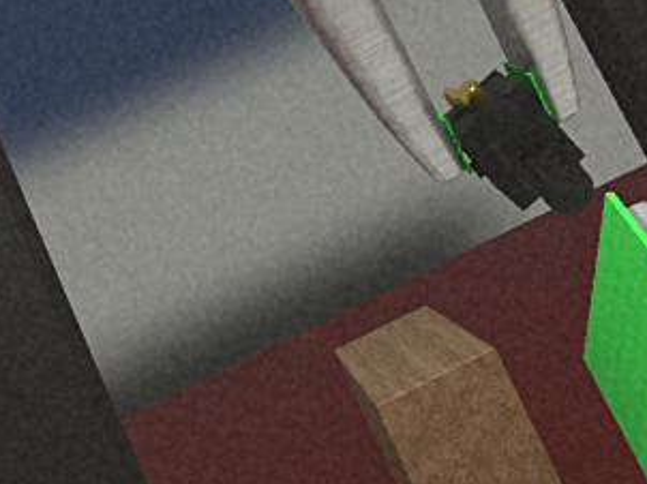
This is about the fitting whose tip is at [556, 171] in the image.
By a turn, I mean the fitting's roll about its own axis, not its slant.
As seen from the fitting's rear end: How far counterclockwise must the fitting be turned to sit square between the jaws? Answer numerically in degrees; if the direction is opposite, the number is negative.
15

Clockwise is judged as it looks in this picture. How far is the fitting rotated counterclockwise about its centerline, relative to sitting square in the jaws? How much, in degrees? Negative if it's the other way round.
15

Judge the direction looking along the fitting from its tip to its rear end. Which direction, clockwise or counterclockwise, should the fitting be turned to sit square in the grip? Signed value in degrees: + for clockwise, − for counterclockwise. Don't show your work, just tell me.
15
